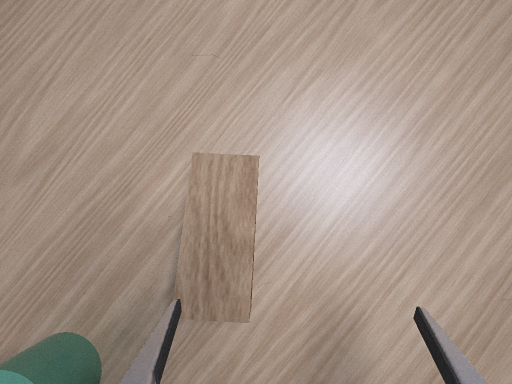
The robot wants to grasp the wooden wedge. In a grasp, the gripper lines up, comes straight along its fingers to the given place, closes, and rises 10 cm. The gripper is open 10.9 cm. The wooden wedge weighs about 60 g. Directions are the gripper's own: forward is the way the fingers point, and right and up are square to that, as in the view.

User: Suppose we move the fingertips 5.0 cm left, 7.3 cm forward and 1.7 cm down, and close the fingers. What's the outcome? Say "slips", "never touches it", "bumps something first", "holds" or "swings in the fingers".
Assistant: holds
